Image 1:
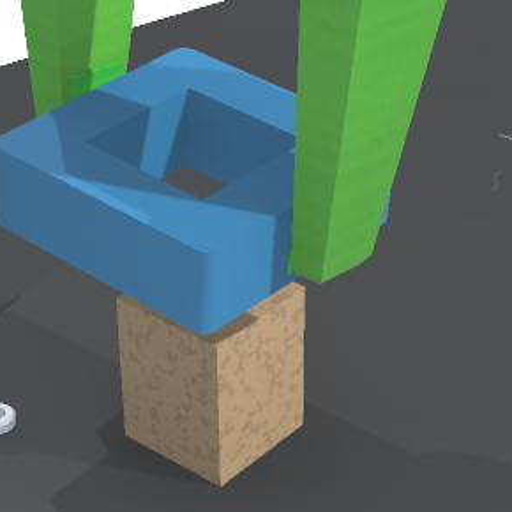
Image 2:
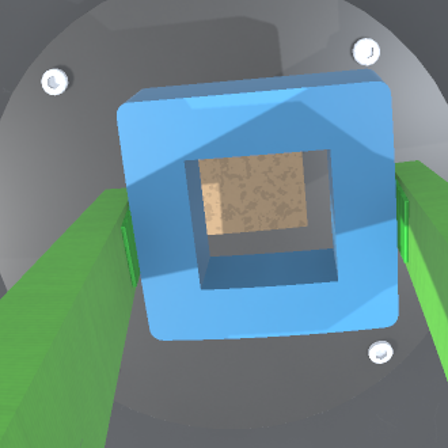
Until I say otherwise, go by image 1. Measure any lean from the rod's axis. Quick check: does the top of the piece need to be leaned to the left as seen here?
Yes.
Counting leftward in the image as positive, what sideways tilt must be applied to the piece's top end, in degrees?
3.9°
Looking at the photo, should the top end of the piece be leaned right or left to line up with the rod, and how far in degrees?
Left, 3.9°
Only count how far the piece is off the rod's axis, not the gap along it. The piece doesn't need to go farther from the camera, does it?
No, it doesn't.
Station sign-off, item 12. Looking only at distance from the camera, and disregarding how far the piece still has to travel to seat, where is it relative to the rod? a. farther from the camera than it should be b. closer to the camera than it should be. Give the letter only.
a
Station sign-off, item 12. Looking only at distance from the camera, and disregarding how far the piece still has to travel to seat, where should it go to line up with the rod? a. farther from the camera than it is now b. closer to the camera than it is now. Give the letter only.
b
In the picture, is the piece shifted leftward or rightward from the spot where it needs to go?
It's shifted leftward.
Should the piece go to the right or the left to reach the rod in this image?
The right
